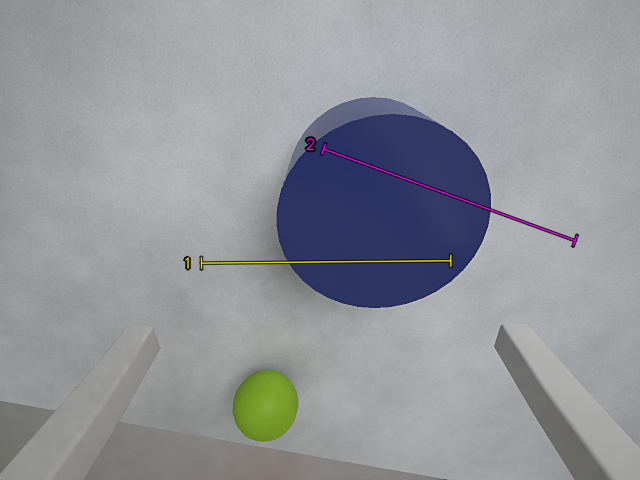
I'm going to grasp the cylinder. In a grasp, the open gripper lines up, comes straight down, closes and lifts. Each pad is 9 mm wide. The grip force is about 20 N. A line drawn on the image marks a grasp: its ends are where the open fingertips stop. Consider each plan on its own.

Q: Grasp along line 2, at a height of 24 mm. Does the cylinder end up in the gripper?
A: No

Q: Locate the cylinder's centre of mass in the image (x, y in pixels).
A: [373, 200]

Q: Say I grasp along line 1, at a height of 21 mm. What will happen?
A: A finger catches its edge, and pushes it aside.
